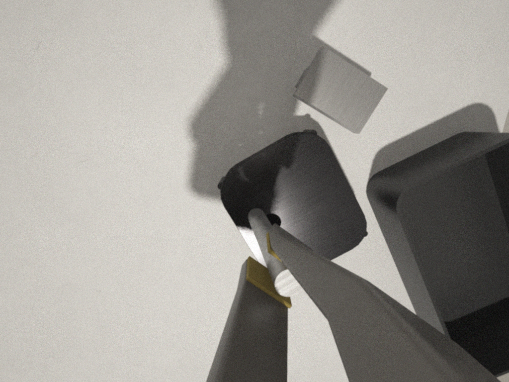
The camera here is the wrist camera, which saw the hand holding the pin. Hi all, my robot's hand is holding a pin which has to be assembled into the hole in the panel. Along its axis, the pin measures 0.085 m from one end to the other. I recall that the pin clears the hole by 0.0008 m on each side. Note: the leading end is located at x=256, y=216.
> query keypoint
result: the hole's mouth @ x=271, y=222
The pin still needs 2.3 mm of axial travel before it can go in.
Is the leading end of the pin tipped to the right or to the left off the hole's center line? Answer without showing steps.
Left

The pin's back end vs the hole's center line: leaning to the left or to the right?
Right

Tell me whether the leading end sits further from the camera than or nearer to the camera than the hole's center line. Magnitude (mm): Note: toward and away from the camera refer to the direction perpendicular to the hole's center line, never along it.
Nearer, 6.8 mm

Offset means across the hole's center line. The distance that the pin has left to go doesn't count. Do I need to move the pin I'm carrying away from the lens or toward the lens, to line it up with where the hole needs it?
I need to move it away from the lens.
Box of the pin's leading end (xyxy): [248, 208, 264, 224]
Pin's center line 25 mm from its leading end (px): x=262, y=229
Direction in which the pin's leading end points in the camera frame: [-0.15, -0.20, 0.97]
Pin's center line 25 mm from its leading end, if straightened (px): x=257, y=229
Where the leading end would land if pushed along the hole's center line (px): x=256, y=215
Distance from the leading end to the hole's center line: 11.8 mm
